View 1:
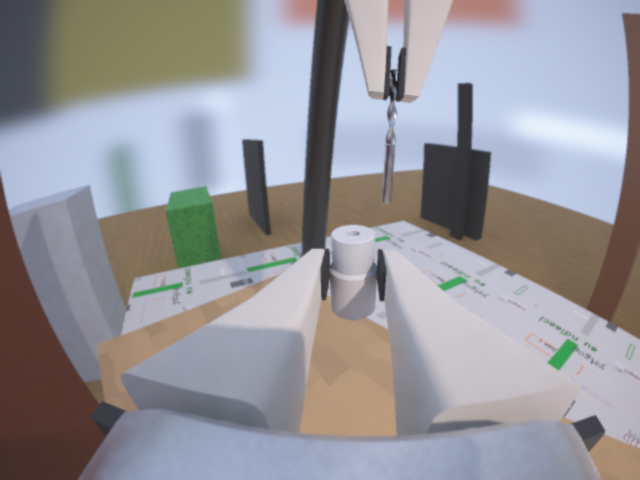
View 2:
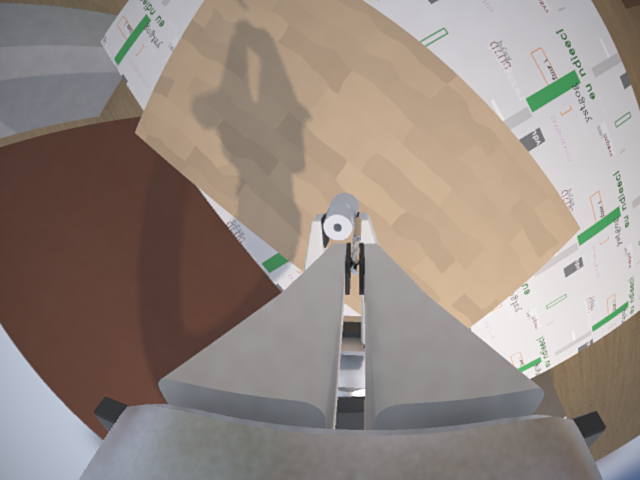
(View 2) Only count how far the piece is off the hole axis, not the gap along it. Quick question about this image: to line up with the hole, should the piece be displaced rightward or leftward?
It should be displaced leftward.
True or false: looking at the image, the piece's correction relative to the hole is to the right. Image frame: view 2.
False
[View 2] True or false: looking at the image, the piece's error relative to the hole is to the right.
True
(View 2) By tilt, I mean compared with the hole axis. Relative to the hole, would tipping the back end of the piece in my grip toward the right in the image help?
No
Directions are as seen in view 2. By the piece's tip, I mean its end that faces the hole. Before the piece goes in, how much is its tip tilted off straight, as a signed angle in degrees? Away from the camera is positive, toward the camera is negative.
+2.7°
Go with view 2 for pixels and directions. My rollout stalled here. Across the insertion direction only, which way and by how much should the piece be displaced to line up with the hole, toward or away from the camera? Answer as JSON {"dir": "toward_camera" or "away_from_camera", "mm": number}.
{"dir": "away_from_camera", "mm": 14}
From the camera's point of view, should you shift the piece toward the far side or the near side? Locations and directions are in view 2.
The far side
